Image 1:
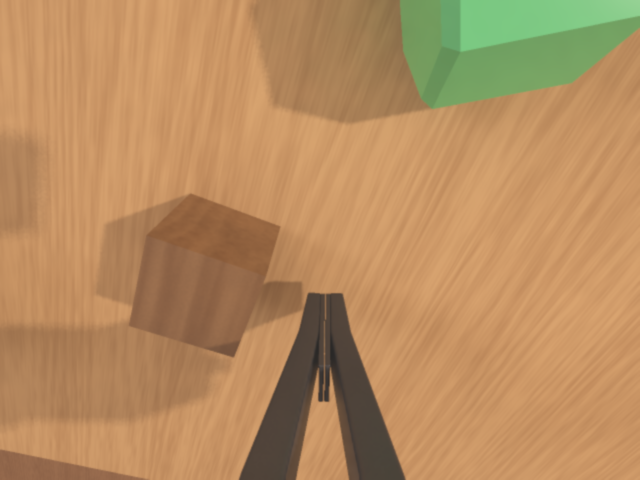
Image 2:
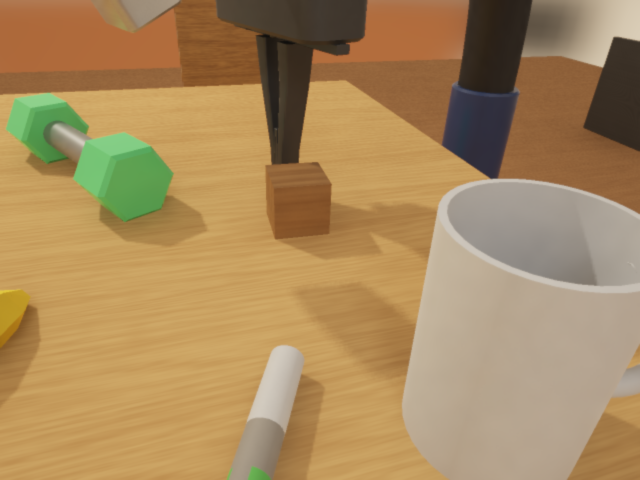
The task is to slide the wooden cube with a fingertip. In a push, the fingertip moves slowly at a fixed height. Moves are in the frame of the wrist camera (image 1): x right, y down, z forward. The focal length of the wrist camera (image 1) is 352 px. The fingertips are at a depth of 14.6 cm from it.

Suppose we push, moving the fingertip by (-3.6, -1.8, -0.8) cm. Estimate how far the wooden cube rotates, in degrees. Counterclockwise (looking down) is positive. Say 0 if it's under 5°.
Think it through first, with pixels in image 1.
The push goes from (325, 309) to (233, 266).
In image 1, it goes mostly left.
The center of mass is at (211, 271).
The push's line passes above the center of mass.
Pushing left, above the center of mass, turns it counterclockwise.
Answer: 23
